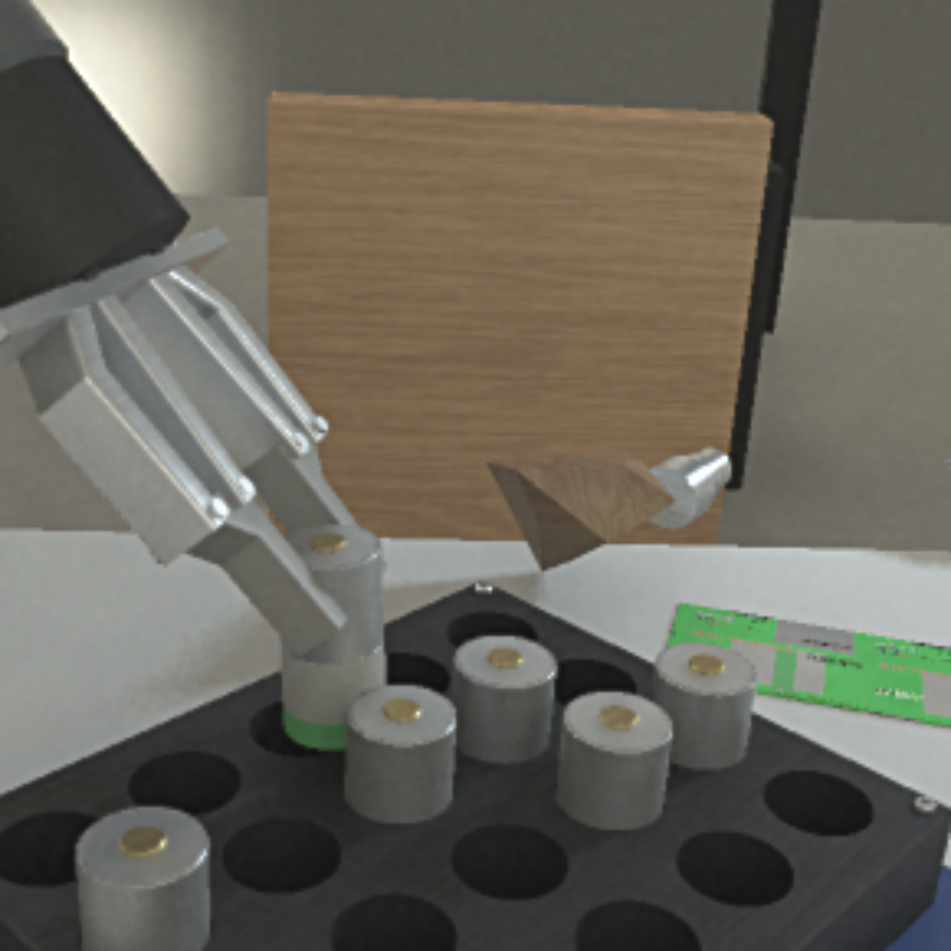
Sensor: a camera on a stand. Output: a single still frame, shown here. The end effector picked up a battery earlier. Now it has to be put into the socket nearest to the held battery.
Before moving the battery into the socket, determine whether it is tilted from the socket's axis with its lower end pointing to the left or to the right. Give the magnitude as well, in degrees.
Right, 3°
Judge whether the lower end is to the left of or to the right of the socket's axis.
Right
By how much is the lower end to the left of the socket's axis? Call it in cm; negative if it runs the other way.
-0.88
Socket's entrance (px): [300, 726]
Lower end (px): [335, 722]
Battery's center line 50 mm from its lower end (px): [327, 545]
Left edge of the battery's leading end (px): [284, 724]
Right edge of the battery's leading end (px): [386, 720]
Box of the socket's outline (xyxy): [248, 698, 352, 756]
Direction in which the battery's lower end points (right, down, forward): [0.00, 0.92, 0.38]
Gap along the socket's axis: 0.34 cm
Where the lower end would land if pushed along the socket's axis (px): [335, 733]
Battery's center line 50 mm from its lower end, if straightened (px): [338, 547]
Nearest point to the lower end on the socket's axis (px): [301, 715]
